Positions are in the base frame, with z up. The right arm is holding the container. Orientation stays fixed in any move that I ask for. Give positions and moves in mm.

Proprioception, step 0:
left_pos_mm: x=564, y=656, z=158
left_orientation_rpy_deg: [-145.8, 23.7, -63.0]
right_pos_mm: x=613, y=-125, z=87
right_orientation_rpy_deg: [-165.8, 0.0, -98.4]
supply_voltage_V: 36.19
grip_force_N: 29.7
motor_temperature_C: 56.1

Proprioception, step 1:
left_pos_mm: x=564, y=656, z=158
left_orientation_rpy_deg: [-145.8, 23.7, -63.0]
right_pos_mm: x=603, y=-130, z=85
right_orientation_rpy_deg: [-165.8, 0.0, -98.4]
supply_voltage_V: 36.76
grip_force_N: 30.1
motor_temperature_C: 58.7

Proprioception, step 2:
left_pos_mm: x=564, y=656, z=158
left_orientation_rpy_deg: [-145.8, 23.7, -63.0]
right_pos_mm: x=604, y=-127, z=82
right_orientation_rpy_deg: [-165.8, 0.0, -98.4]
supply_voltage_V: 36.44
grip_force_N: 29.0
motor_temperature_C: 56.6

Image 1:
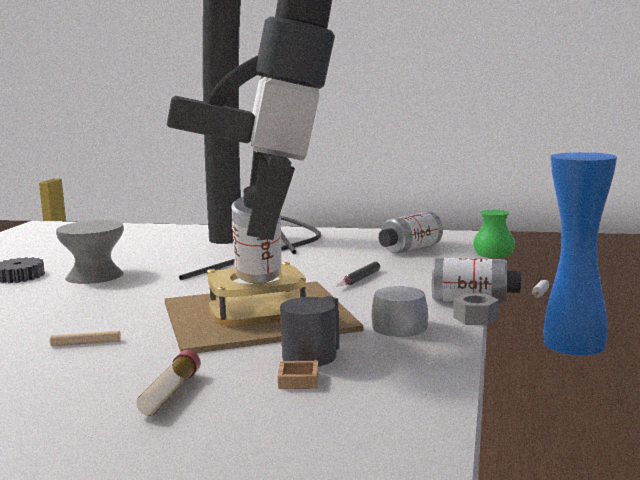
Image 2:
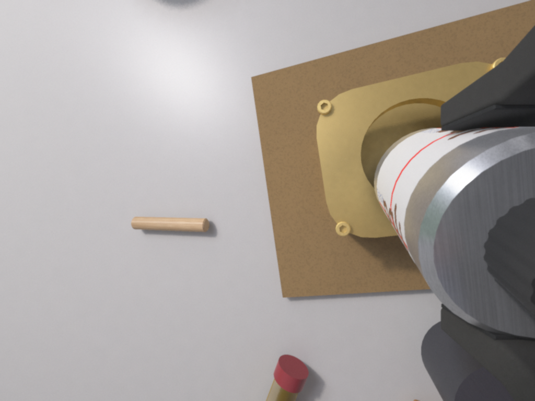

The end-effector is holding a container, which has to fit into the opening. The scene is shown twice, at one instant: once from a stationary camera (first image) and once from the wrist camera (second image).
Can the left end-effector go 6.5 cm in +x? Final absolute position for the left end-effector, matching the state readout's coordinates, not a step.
x=629, y=656, z=158
